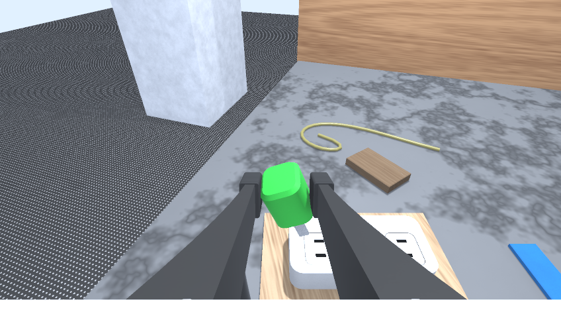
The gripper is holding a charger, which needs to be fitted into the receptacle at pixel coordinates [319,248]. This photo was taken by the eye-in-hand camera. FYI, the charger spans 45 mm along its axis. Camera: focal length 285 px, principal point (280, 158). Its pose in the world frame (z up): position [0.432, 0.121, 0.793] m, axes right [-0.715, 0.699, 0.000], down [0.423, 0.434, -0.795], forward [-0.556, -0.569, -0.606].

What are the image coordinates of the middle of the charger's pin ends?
(303, 226)
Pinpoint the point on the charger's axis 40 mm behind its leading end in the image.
(281, 184)
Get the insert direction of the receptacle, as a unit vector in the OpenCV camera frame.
[0.00, 0.80, 0.61]
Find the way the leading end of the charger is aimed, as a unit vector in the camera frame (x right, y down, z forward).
[0.35, 0.73, 0.59]
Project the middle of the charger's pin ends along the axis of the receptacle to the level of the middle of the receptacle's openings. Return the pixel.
(301, 262)
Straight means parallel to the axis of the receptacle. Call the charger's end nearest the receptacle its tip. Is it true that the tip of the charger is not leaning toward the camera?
Yes
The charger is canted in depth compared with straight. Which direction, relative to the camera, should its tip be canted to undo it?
Toward the camera
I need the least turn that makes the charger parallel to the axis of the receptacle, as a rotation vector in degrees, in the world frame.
[-13, -16, 0]
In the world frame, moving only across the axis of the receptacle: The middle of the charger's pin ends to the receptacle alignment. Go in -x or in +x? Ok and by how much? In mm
-x, 19.2 mm
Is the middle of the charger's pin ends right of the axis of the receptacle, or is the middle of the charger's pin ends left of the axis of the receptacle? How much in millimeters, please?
Left, 12.5 mm
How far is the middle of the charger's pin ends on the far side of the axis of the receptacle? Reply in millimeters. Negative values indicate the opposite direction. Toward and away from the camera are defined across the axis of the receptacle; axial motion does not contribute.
-14.7
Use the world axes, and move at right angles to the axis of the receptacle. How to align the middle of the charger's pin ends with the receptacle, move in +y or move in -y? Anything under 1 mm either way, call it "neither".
+y
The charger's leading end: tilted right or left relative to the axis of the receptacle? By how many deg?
Right, 20 degrees
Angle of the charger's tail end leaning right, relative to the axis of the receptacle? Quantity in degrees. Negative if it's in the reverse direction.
-20
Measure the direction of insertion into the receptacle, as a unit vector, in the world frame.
[0.00, 0.00, -1.00]
